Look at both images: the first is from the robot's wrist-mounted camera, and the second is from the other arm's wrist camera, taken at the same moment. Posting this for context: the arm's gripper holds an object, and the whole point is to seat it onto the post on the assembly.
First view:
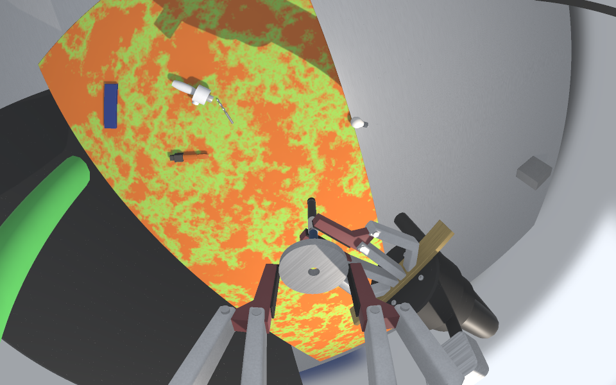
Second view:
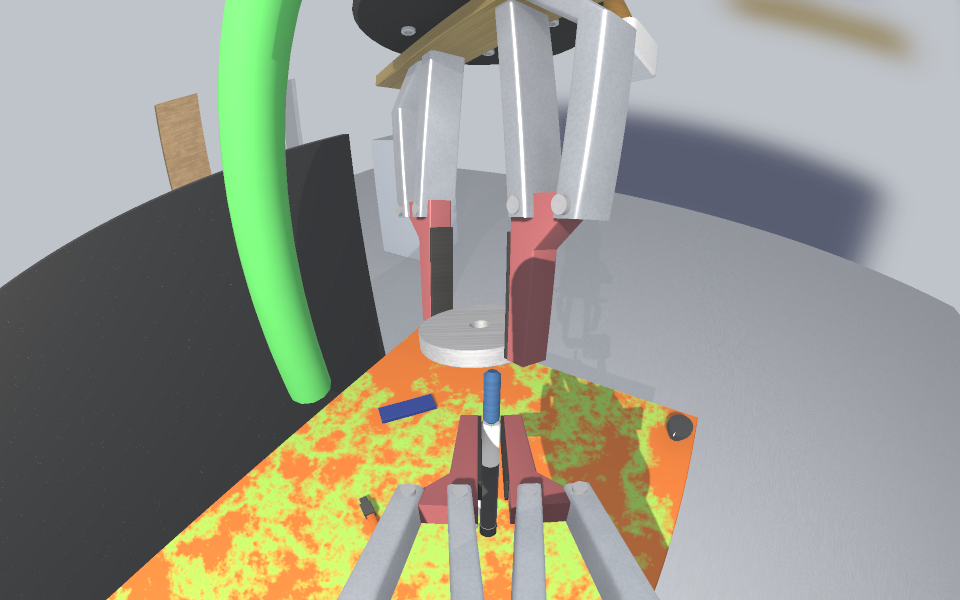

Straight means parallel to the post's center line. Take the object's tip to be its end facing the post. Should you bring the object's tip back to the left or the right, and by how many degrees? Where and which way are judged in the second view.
The left, 5°
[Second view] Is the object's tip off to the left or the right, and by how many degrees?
The right, 5°
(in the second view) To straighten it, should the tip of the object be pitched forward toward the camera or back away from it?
The tip should be pitched forward toward the camera.
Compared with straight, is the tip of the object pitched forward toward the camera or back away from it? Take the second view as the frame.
The tip is pitched back away from the camera.
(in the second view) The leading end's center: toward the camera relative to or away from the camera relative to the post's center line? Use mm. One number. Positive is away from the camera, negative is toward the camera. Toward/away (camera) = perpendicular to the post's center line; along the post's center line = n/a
-2.2
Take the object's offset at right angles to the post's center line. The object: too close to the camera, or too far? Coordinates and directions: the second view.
Too close
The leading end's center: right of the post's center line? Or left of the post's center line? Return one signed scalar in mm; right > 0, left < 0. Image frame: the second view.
-4.1
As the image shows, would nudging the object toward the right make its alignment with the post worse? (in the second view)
No
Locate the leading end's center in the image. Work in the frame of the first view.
[313, 265]
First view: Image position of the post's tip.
[314, 247]
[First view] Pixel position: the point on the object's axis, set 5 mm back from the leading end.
[313, 270]
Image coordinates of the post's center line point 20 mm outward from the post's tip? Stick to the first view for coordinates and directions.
[315, 266]
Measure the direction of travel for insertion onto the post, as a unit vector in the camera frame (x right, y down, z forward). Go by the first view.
[-0.01, -0.33, 0.94]
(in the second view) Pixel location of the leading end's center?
[481, 340]
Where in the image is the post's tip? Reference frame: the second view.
[492, 371]
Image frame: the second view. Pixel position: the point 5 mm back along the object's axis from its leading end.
[479, 326]
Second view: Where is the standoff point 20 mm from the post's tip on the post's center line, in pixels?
[493, 316]
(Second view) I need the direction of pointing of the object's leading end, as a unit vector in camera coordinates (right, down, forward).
[0.07, 0.95, 0.30]
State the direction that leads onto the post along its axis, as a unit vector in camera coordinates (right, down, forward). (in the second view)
[-0.01, 0.98, 0.22]
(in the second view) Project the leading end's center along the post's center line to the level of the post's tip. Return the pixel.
[480, 373]
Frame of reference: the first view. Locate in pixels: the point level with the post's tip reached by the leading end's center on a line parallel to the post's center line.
[312, 253]
